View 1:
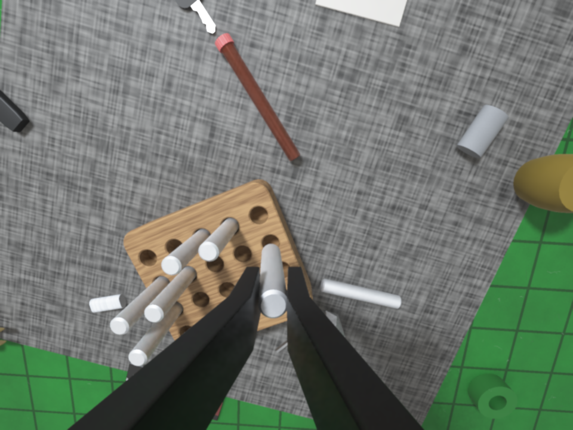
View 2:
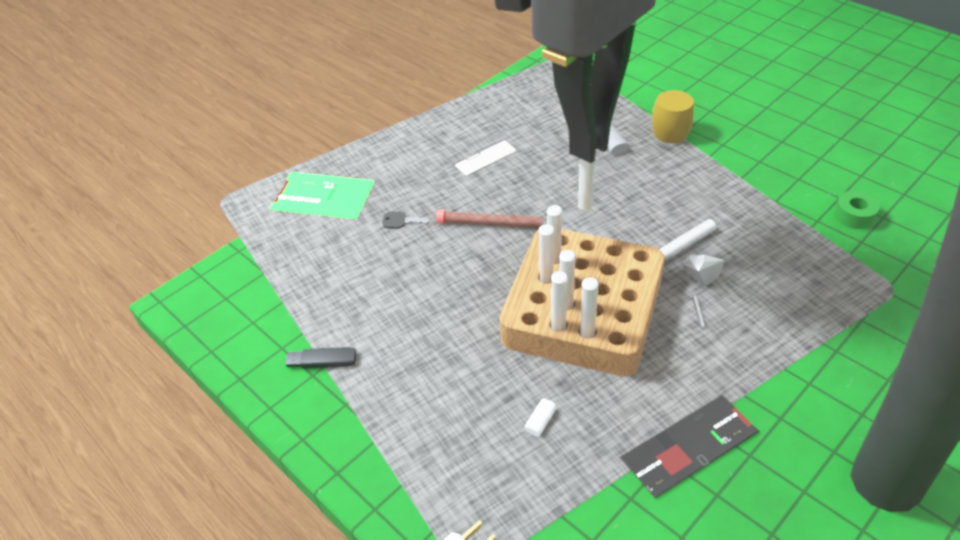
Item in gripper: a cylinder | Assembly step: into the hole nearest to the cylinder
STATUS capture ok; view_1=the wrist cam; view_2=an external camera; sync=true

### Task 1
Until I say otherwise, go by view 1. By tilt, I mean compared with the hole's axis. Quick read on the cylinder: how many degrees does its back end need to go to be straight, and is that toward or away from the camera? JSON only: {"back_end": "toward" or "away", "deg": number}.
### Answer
{"back_end": "away", "deg": 4.7}

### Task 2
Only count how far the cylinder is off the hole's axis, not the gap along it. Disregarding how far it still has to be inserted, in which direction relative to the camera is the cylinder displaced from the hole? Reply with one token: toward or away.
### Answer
toward

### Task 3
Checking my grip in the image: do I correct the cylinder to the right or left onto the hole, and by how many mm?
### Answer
Left, 1.5 mm

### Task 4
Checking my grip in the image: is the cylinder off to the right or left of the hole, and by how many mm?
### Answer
Right, 1.5 mm

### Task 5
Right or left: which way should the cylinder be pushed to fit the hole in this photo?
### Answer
It should be pushed to the left.

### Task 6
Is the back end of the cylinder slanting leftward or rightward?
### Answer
It slants rightward.

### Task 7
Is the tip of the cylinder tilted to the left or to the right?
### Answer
The tip is tilted to the left.
